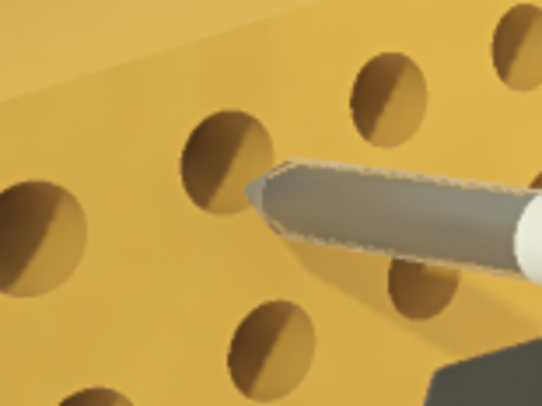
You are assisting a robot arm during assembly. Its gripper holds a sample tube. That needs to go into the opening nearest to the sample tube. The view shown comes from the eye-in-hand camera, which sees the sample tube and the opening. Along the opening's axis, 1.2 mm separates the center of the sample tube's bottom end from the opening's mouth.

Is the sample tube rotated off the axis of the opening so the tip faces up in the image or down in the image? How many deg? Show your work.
Tip at [252, 191]
30 mm back along its center line: [427, 218]
If it were straight, that would be at [430, 223]
The difference has a component of 4.3 px up in the image
At about 9.7 px/mm, that's 4.3 / 9.7 = 0.4 mm
Its back end leans asin(0.4 / 30) = 1° that way, so its tip points down in the image
Answer: Down, 1 degree
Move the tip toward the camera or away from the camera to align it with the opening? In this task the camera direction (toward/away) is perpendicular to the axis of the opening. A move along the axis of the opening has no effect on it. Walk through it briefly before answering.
Tip at [252, 191], opening at [228, 162]
Gap along the axis ≈ 1.2 mm
Pushed straight in, it lands at [246, 190]
Its miss has a component of 23.3 px away from the camera
Scale that way ≈ 7.58 px/mm
Offset = 23.3 / 7.58 = 3.1 mm
Answer: Toward
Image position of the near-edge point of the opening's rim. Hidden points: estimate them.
[181, 154]
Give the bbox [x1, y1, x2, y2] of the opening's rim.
[180, 109, 273, 215]
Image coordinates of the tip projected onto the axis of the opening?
[235, 163]
